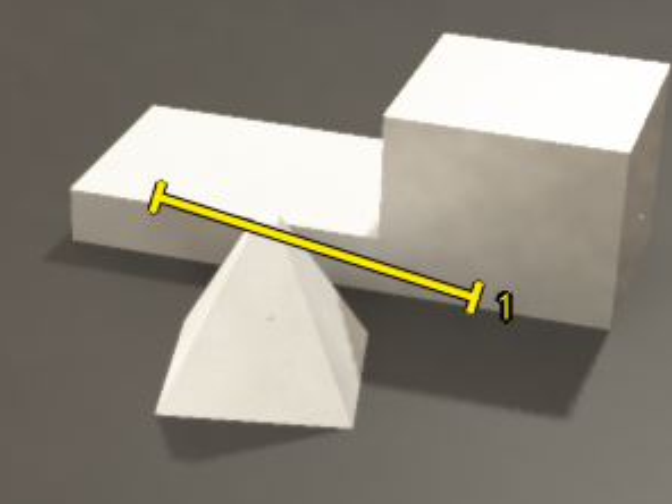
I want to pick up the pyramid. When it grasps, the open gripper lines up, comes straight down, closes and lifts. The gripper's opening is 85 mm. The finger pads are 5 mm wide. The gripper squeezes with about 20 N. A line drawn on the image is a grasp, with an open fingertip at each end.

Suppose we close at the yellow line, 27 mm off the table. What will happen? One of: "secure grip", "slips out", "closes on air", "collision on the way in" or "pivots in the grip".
closes on air
